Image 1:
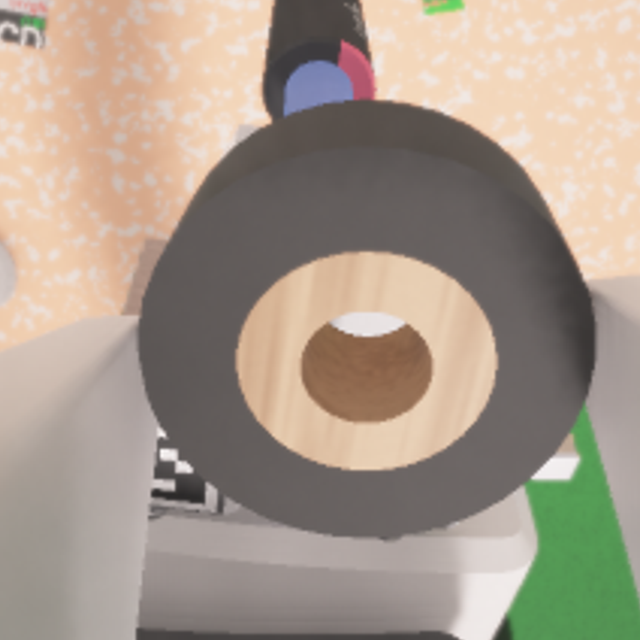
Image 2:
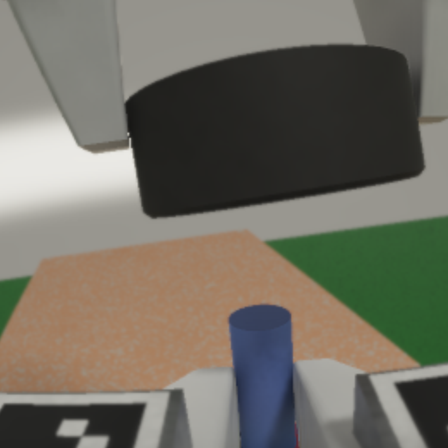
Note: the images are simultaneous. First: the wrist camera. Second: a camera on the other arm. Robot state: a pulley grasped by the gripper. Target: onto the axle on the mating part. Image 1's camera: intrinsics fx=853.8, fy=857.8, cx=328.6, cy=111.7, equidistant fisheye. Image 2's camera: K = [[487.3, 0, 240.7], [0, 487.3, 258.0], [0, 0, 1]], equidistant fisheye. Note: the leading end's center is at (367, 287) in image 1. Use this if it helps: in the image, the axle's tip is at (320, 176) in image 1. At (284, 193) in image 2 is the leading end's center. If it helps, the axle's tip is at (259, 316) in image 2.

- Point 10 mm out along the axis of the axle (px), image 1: (322, 224)
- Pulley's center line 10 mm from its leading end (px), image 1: (366, 342)
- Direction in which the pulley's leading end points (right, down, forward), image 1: [0.05, -0.26, 0.96]
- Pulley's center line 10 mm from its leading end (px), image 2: (271, 116)
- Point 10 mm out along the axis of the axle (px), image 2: (254, 249)
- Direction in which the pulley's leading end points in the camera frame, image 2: [0.17, 0.97, 0.16]
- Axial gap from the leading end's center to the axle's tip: 17.7 mm
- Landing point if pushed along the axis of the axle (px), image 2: (291, 319)
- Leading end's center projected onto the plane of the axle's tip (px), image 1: (358, 193)
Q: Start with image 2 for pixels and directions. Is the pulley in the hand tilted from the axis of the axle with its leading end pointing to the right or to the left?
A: Right
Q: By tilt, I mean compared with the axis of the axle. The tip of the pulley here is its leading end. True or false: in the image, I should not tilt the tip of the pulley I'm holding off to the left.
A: False
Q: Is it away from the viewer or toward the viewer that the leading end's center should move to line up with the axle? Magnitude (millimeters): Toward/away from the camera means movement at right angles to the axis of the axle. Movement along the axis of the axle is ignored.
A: Away, 1.3 mm
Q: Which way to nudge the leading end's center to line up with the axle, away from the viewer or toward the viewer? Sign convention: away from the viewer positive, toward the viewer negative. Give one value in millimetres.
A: 1.3
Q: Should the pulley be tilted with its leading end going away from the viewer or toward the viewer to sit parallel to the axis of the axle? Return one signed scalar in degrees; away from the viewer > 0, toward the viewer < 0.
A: 8
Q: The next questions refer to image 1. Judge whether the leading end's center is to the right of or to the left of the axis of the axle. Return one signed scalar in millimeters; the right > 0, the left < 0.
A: 4.0
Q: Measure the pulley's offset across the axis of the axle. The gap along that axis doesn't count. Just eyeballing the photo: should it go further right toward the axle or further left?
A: It should go further left.
